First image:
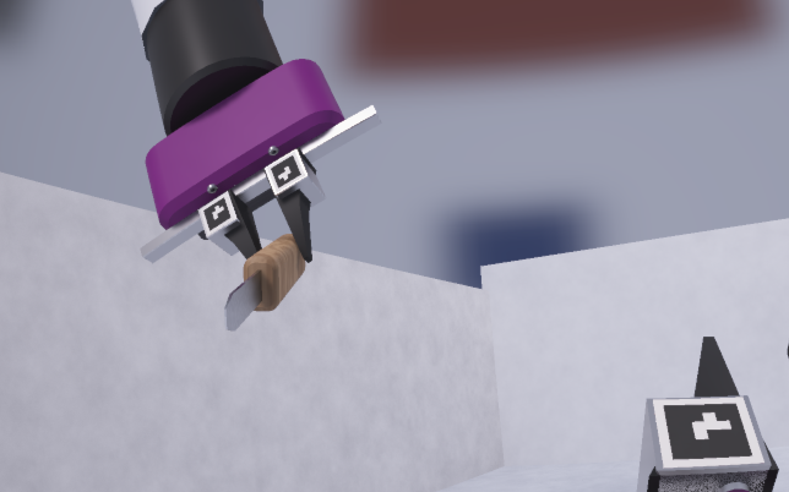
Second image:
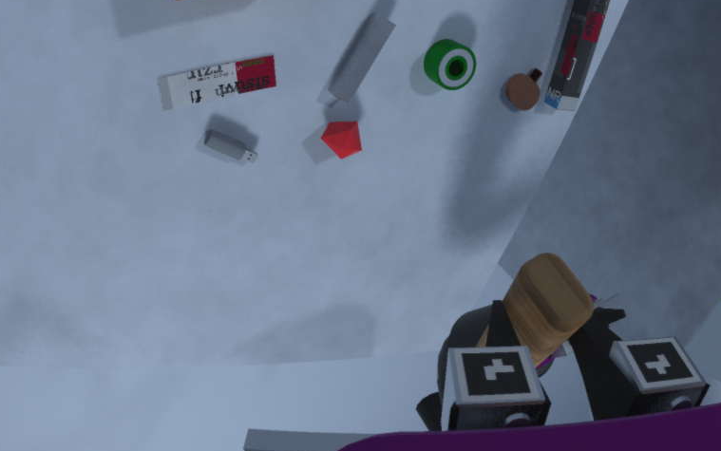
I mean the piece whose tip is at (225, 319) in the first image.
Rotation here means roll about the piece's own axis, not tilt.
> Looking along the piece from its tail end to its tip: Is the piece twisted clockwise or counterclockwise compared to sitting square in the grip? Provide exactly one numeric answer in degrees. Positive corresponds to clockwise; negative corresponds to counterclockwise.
-31
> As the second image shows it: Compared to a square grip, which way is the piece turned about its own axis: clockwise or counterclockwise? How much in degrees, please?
31° counterclockwise
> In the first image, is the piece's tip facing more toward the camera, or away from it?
toward
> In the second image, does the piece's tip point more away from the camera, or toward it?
away
